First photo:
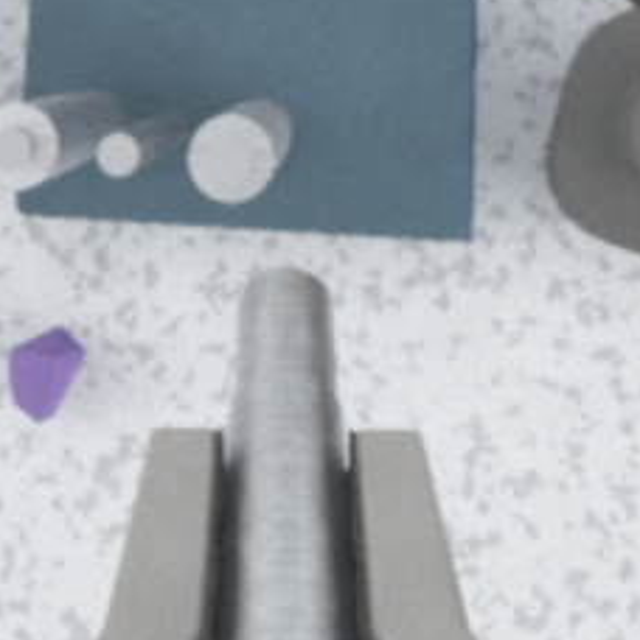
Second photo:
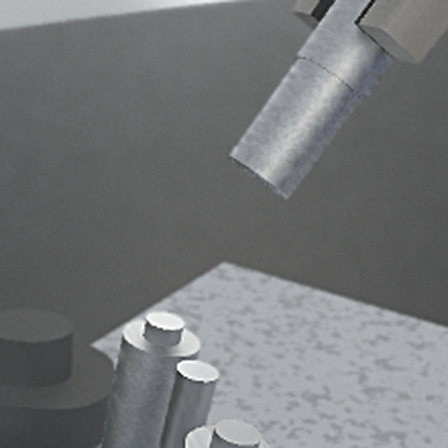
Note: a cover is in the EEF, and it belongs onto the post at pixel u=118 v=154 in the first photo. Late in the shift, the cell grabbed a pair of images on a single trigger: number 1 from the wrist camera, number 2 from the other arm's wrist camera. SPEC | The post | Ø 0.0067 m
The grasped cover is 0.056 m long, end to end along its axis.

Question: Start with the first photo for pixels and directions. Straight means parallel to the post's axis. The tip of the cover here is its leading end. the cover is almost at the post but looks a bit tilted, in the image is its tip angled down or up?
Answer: its tip is angled up.
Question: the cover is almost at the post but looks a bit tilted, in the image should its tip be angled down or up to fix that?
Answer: its tip should be angled down.
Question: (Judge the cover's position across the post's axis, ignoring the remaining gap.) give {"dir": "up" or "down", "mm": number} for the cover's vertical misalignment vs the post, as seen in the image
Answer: {"dir": "down", "mm": 17.0}
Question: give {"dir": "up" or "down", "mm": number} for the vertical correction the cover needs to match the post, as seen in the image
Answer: {"dir": "up", "mm": 17.0}
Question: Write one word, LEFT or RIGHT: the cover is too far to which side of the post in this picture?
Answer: RIGHT
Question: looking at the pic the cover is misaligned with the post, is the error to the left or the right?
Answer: to the right
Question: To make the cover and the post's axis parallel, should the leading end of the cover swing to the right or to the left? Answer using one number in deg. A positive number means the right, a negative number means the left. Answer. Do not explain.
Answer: 4
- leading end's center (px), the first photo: (285, 304)
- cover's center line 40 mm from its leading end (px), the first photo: (286, 581)
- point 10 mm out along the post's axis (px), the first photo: (103, 161)
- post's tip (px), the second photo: (198, 370)
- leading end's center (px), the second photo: (257, 178)
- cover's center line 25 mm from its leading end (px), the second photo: (350, 50)
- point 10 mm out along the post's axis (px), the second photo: (212, 313)
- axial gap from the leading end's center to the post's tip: 22.8 mm
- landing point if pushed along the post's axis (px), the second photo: (227, 297)
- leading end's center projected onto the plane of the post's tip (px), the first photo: (295, 269)
